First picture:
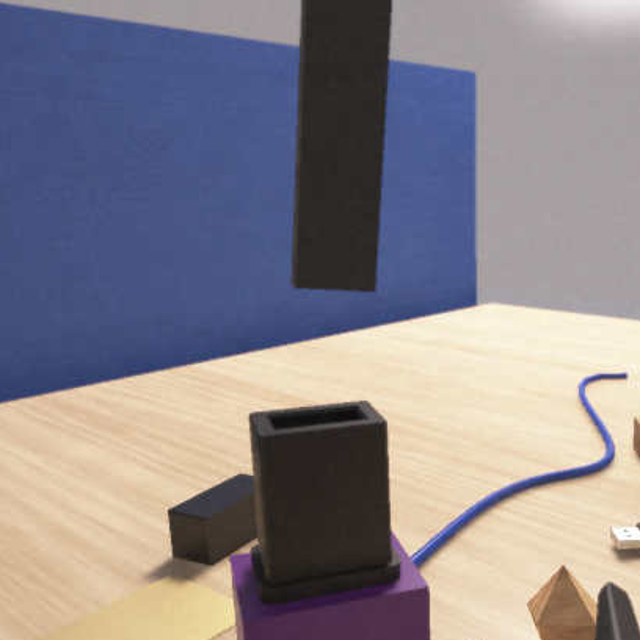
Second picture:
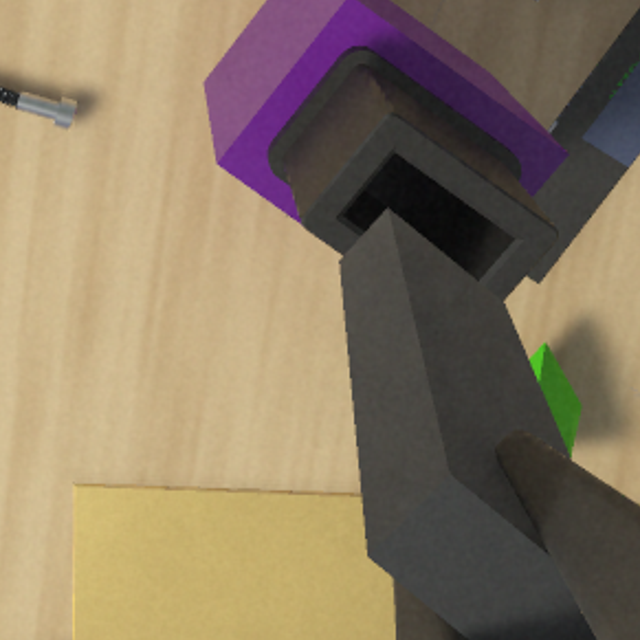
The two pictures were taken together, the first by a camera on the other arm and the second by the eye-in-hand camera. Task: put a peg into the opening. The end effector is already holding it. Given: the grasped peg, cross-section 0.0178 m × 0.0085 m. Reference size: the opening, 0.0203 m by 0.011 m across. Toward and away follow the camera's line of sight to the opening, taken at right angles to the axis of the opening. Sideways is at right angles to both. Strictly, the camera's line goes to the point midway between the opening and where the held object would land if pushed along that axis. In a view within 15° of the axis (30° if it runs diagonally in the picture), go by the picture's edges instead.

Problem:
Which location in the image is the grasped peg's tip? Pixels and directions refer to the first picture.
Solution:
(333, 288)
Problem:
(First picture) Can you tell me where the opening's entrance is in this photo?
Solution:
(316, 416)
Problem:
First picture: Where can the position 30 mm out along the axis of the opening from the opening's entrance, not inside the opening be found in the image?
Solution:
(309, 287)
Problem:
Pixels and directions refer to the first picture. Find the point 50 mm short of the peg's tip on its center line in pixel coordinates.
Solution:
(344, 54)
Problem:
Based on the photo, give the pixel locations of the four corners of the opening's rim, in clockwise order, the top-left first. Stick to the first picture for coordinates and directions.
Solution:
(268, 415), (354, 405), (365, 418), (275, 428)
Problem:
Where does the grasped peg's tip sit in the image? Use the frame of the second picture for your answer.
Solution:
(421, 281)
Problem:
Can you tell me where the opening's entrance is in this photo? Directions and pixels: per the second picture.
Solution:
(429, 228)
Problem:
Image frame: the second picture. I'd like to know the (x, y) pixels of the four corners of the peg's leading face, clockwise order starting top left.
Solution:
(387, 207), (505, 303), (454, 355), (338, 260)
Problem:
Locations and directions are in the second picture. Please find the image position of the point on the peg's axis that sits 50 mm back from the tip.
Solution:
(458, 421)
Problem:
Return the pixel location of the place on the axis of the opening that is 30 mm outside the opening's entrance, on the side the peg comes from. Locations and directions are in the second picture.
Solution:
(468, 299)
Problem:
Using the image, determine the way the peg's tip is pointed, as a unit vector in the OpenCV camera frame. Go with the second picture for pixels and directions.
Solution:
[0.21, -0.23, 0.95]
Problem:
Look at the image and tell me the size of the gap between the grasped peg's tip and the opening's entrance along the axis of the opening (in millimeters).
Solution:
29.4 mm
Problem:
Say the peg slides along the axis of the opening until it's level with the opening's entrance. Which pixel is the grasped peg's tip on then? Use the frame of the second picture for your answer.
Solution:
(388, 214)
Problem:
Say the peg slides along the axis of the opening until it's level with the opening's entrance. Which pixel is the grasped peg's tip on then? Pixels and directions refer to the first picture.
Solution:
(339, 412)
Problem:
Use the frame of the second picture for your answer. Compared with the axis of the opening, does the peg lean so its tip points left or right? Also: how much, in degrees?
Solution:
right, 3°
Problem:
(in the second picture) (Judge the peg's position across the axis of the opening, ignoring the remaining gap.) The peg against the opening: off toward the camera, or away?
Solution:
toward the camera
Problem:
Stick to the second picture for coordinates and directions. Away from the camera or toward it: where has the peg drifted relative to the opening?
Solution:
Toward it
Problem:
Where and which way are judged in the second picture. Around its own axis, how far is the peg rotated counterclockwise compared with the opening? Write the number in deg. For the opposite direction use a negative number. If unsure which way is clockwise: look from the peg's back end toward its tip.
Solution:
-3
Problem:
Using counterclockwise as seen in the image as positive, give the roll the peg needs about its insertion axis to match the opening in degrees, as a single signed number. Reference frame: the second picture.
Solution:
3
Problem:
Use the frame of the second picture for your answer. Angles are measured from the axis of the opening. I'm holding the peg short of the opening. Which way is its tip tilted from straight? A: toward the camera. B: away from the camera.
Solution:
B
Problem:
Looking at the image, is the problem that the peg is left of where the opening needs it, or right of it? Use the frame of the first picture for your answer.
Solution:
It's right of it.
